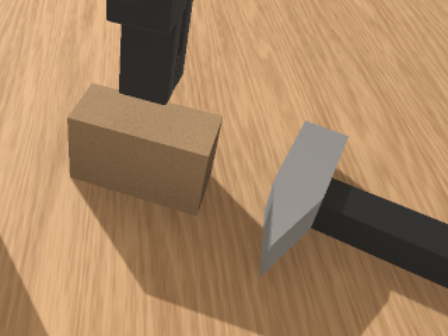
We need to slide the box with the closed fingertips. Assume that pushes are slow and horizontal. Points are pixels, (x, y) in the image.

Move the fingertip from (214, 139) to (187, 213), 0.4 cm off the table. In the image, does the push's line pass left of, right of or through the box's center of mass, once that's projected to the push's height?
Right of it

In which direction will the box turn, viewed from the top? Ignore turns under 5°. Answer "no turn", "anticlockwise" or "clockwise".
clockwise
